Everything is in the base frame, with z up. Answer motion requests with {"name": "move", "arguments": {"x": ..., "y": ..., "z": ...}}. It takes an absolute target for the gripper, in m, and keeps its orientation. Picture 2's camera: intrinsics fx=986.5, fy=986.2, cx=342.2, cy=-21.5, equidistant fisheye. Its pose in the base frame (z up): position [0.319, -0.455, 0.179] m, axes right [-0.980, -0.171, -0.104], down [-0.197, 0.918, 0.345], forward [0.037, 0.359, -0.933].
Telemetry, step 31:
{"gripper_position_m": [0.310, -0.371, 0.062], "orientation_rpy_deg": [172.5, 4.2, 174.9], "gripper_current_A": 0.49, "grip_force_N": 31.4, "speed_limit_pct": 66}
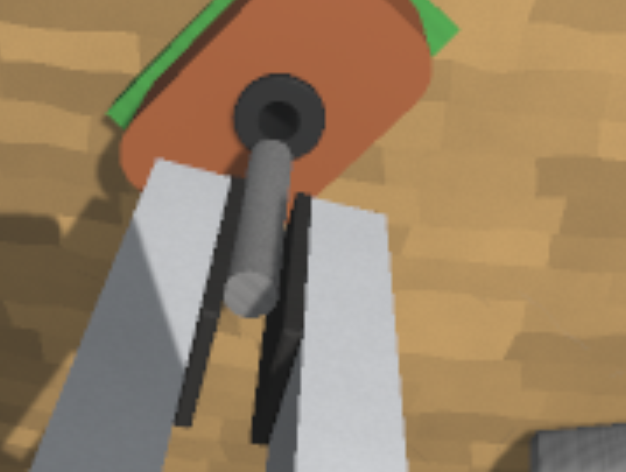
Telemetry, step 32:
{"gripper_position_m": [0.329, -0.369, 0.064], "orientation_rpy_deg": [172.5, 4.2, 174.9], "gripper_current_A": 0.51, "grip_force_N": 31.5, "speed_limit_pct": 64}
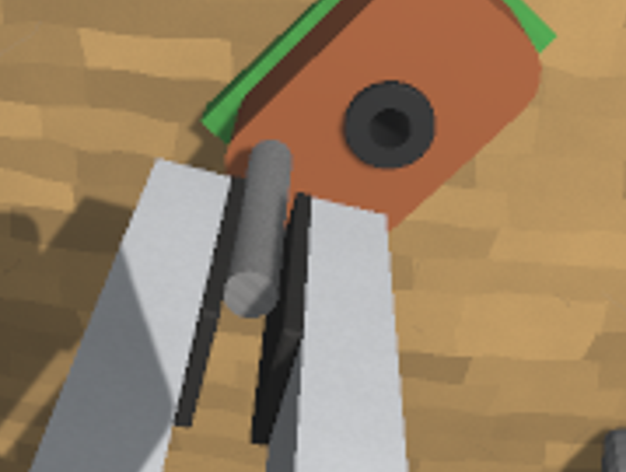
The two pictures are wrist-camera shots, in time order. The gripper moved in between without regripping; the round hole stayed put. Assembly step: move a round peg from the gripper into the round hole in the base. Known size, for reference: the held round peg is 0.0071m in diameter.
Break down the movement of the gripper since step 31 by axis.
[0.019, 0.002, 0.002]
